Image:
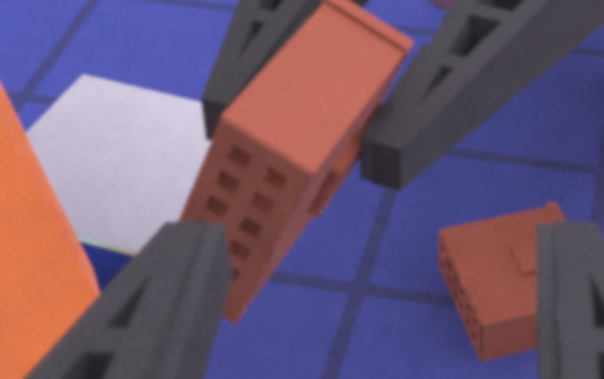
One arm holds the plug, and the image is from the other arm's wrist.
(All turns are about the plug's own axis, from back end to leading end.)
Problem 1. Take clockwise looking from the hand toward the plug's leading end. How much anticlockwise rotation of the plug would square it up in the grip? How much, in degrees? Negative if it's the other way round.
-22

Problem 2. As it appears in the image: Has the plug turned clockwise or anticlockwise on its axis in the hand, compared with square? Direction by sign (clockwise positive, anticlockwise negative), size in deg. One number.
22

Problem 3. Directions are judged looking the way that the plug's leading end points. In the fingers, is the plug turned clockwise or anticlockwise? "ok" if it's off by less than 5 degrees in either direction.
Anticlockwise

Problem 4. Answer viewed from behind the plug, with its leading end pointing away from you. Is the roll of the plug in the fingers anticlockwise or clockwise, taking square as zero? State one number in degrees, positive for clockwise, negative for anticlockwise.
-22
